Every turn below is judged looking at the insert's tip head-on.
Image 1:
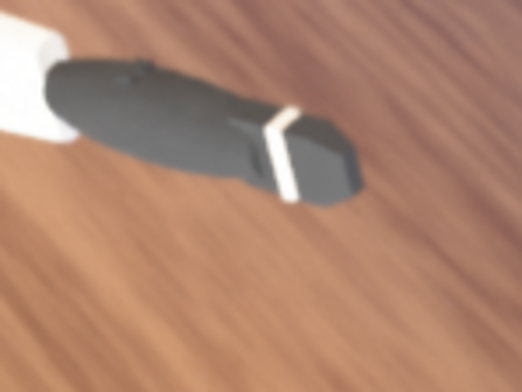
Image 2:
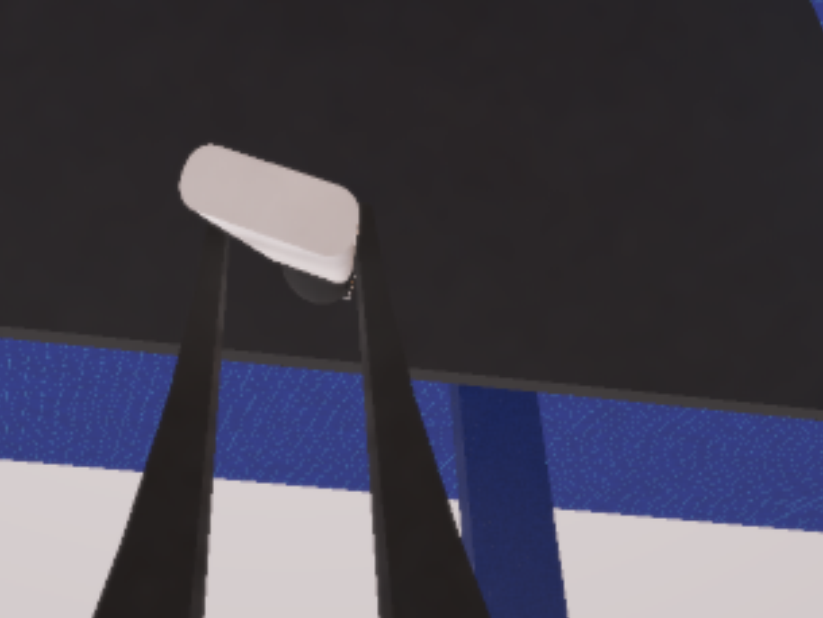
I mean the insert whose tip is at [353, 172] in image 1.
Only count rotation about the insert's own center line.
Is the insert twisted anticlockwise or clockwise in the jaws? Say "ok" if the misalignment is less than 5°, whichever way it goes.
Anticlockwise

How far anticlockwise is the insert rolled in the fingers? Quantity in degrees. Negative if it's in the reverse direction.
18.0
